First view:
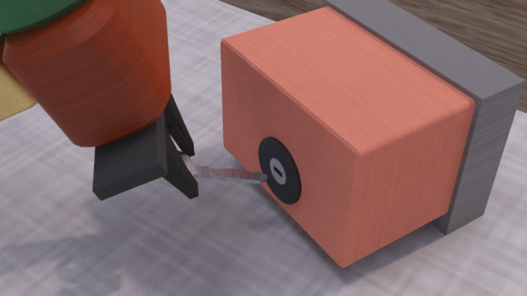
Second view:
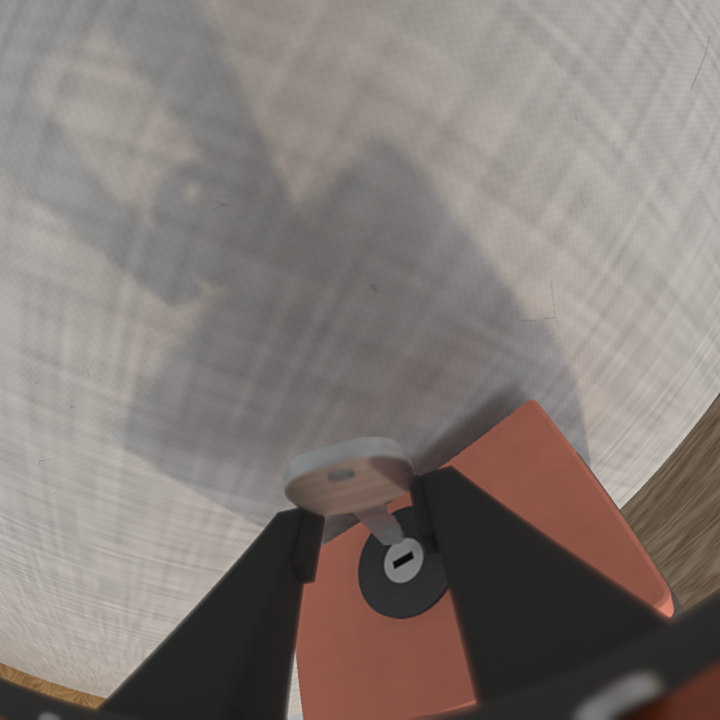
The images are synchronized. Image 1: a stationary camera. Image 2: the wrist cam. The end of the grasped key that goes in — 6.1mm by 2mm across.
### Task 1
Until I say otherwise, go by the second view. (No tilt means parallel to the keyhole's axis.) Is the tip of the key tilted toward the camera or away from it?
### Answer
away
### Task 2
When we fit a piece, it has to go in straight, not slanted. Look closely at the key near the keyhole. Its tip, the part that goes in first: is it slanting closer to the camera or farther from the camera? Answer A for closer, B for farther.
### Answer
B
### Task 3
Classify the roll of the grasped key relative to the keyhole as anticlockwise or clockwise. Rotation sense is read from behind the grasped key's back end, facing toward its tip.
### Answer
clockwise
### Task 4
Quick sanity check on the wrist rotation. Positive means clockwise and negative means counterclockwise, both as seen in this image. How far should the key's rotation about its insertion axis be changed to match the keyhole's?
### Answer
-7°
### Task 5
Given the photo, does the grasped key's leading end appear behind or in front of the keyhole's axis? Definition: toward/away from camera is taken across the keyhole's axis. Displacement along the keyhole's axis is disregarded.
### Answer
behind
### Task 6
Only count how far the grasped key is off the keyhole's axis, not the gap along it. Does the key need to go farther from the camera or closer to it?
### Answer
Closer to the camera, by 1.0 mm.
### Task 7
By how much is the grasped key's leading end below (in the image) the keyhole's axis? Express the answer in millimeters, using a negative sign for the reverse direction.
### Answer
-4.0
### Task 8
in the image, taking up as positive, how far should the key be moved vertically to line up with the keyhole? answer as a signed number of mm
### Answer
-4.0 mm
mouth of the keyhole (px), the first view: [277, 171]
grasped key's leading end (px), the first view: [266, 178]
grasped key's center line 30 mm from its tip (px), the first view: [198, 170]
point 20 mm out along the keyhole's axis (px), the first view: [238, 188]
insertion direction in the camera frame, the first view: [0.83, -0.34, 0.44]
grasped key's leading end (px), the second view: [396, 540]
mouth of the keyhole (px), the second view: [403, 560]
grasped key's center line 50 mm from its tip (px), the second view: [335, 460]
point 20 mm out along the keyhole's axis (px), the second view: [349, 537]
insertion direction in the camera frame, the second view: [0.66, 0.57, 0.49]
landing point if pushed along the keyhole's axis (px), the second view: [407, 545]
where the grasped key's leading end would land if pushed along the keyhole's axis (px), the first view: [274, 174]
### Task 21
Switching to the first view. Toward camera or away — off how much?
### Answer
4.1 mm away from the camera.
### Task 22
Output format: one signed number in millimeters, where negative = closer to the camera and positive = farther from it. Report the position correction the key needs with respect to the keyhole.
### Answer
-4.1
